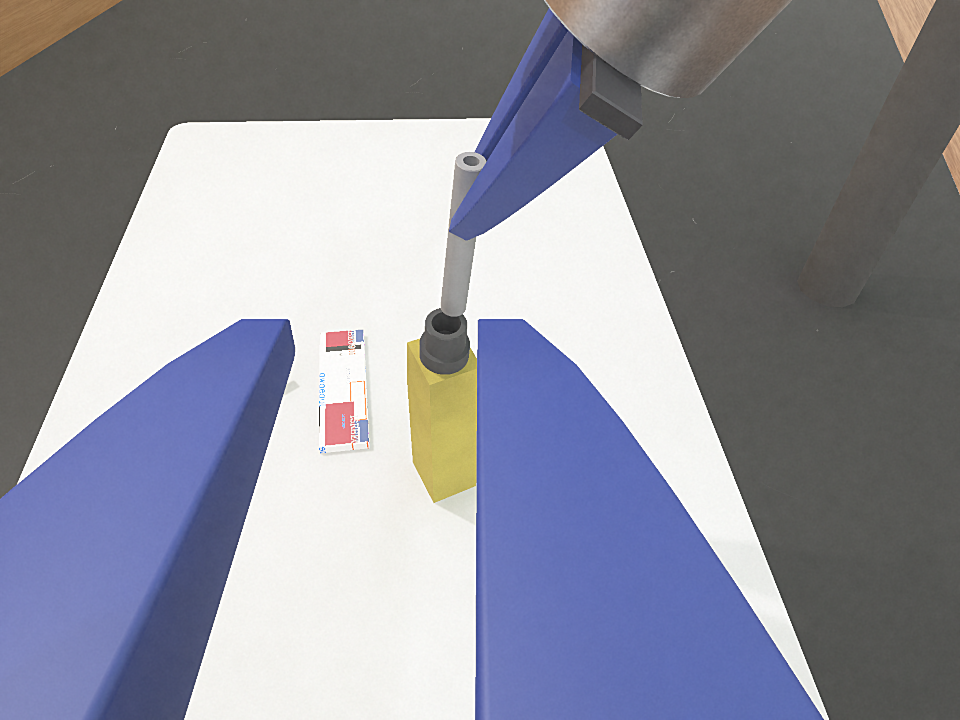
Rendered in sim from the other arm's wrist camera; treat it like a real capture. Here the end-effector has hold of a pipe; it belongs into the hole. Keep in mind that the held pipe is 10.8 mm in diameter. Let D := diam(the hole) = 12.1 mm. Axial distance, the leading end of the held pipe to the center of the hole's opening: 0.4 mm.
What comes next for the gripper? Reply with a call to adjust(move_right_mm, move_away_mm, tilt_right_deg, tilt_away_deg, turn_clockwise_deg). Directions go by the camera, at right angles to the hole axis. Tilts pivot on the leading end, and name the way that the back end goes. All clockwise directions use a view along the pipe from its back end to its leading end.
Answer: adjust(-2.4, -8.7, -2, -1, 0)
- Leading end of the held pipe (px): (453, 306)
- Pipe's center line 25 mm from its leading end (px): (458, 263)
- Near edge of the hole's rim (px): (445, 334)
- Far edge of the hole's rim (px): (447, 311)
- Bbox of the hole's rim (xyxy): [431, 311, 460, 334]
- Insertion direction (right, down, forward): [-0.08, 0.60, 0.80]
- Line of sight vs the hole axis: 40°
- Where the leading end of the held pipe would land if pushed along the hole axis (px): (453, 307)
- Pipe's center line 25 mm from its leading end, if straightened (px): (456, 264)
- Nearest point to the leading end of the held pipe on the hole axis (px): (446, 322)
